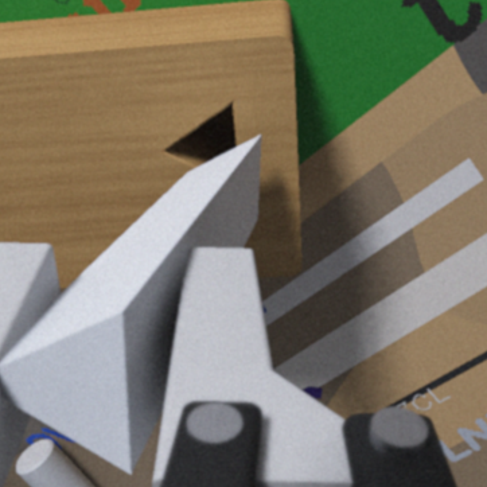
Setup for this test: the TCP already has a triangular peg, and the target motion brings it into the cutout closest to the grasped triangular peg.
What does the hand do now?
Tilt the triangular peg's back end 8° right and 7° to the far side, pivoting on its tip. Roll it 6° counterclockwise, as seen from its back end. Shift the triangular peg 6 mm left and 2 mm to the near side. Then push it straight in.
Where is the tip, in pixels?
(235, 176)
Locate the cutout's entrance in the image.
(212, 148)
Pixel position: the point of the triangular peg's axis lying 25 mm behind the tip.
(212, 207)
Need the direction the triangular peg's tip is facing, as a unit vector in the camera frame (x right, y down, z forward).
[0.16, -0.44, 0.88]
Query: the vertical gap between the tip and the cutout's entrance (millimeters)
7
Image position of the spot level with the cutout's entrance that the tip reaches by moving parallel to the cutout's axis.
(237, 163)
